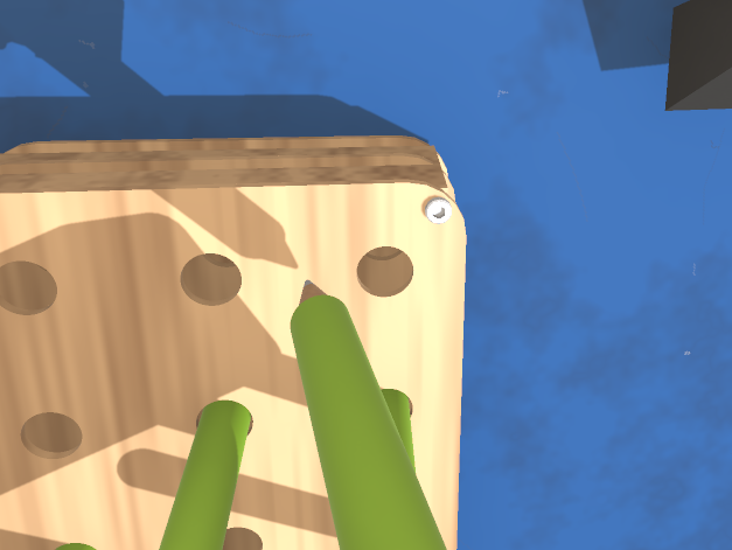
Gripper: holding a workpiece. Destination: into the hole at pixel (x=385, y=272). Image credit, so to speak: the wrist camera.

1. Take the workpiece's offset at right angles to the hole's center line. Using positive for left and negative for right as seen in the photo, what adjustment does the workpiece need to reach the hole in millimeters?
-14.2 mm

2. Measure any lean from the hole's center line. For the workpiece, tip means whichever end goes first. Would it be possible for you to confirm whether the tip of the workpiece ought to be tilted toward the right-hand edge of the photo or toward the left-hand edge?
It ought to be tilted toward the right-hand edge.

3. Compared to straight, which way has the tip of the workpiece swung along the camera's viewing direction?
Away from the camera

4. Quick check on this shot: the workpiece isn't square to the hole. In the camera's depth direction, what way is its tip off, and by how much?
Away from the camera, 5.7°

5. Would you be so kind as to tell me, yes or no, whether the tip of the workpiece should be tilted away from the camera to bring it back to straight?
No
